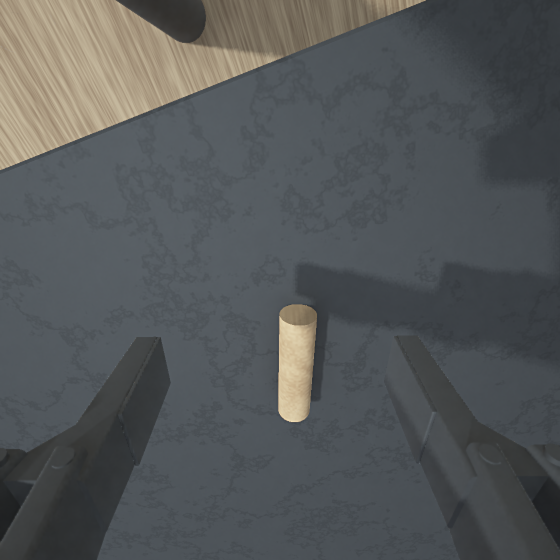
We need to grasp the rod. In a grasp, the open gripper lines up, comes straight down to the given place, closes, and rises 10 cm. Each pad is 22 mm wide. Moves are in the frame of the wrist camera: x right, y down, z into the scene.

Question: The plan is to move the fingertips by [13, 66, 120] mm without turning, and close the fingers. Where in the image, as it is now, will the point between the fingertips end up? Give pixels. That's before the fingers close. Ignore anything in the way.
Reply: [295, 408]

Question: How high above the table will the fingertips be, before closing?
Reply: 25 mm

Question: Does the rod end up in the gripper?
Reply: No

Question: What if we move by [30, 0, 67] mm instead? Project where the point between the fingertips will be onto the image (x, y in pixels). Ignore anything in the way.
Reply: [329, 331]

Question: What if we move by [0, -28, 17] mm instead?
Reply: [277, 282]

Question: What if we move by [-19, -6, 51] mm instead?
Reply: [241, 325]

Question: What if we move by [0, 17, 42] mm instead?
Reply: [278, 372]

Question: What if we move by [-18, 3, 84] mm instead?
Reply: [250, 331]

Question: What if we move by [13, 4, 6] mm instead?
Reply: [312, 365]

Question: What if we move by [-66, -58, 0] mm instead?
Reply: [99, 203]

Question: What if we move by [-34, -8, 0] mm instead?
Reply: [186, 337]
